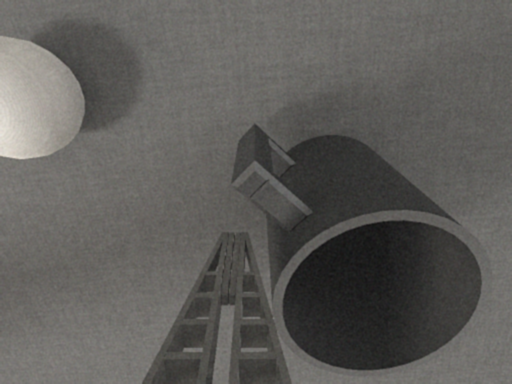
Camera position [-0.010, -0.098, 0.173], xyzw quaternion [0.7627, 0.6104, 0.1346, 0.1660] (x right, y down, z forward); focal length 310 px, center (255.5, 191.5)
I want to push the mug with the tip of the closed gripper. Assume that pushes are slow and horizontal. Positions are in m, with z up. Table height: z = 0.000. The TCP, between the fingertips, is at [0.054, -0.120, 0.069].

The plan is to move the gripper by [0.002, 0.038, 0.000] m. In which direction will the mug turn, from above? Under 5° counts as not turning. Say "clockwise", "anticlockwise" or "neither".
clockwise

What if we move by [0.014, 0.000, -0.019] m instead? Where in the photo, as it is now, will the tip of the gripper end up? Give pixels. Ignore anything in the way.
[245, 239]

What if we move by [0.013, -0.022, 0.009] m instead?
[187, 289]
